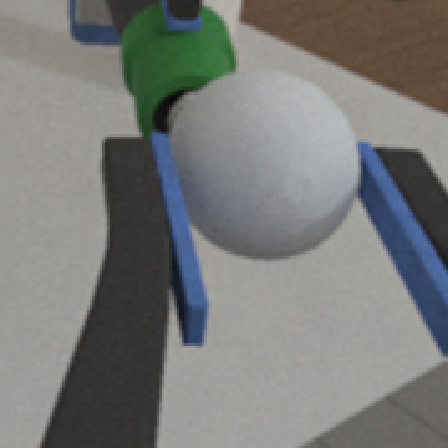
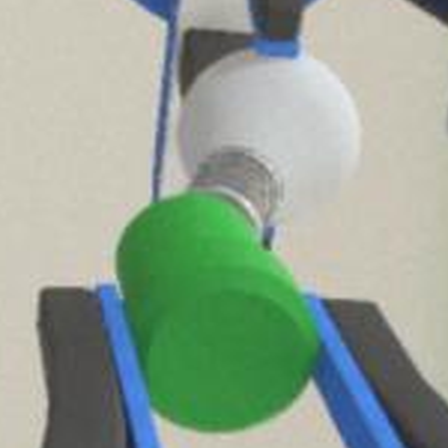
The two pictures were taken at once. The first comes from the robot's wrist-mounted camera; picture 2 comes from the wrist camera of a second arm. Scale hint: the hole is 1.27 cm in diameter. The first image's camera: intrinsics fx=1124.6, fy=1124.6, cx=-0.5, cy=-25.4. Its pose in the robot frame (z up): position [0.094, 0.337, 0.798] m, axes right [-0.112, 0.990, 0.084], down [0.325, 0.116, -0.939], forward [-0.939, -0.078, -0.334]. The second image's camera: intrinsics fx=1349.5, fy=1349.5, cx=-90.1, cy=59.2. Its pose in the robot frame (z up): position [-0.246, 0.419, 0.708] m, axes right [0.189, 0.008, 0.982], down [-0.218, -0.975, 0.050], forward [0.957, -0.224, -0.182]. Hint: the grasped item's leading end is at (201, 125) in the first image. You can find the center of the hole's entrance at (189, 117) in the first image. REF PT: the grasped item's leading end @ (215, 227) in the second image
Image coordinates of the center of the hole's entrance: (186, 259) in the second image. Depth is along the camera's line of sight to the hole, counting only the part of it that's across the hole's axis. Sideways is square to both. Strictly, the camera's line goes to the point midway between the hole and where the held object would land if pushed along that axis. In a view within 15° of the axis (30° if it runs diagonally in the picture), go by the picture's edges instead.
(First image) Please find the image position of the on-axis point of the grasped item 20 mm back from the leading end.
(243, 152)
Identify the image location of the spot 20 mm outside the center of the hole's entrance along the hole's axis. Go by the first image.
(203, 195)
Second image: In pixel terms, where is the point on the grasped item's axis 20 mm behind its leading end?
(254, 157)
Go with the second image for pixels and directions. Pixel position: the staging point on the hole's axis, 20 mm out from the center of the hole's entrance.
(160, 193)
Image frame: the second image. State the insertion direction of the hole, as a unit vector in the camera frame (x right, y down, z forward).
[-0.01, 0.32, -0.95]
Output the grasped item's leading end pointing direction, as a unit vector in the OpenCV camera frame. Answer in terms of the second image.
[-0.46, 0.40, -0.80]
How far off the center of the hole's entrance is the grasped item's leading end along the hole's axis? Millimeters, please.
9.2 mm
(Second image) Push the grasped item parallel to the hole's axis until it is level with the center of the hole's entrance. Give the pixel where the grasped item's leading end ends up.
(229, 258)
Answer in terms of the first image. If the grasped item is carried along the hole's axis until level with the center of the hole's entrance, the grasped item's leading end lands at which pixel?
(194, 92)
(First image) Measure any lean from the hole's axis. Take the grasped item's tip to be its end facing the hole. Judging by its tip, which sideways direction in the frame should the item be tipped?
Right
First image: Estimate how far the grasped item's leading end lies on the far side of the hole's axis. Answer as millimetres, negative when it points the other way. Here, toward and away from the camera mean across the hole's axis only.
-5.1
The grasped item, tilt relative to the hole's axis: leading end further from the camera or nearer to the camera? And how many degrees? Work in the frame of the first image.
Further, 23°
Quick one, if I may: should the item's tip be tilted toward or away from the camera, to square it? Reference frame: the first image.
Toward
